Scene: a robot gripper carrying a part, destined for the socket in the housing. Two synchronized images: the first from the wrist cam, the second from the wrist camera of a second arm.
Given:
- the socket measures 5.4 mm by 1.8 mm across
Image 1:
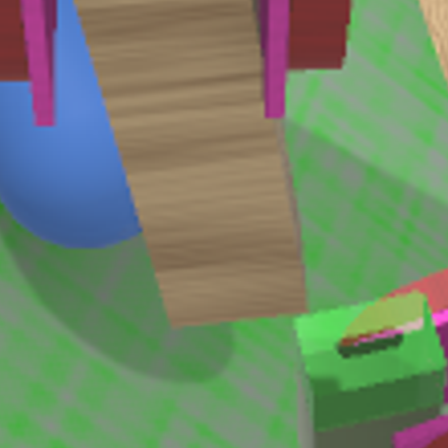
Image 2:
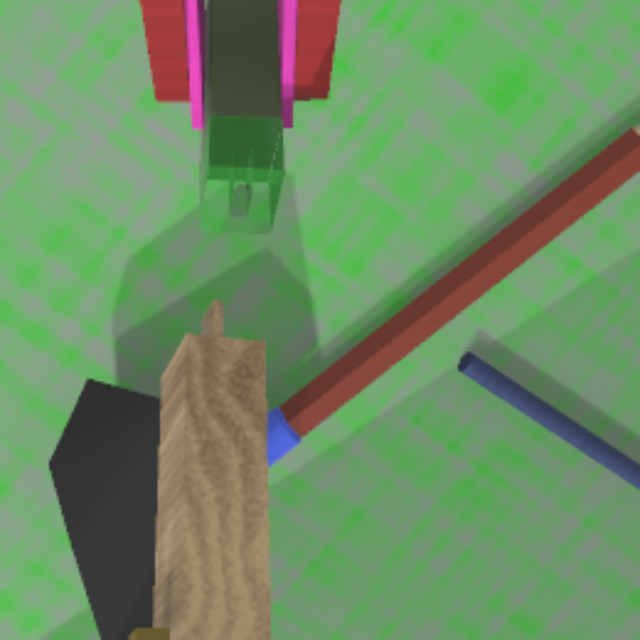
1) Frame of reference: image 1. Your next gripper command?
Swing the part's rear end 4° to the right, pivoting on its tip. Turn it 9° anticlockwise, as seen from its rear end. Move the part 9.4 mm to the right. Then slide it straight in.

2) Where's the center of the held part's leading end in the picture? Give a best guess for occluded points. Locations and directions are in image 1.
[244, 308]

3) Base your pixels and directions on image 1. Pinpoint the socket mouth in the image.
[369, 342]

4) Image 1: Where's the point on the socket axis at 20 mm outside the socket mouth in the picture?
[373, 200]

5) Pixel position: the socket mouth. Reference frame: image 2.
[240, 201]

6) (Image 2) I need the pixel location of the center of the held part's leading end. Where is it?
[212, 310]

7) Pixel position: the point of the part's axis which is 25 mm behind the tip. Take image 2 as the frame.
[210, 592]

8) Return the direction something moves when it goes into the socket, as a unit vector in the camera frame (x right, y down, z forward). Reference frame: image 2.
[-0.04, -0.74, 0.67]

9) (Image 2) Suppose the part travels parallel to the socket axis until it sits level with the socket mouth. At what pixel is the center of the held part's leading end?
[212, 254]

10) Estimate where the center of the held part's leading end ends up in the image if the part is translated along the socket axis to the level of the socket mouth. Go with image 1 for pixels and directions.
[247, 349]

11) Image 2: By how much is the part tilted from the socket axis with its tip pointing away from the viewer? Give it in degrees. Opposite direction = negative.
-5
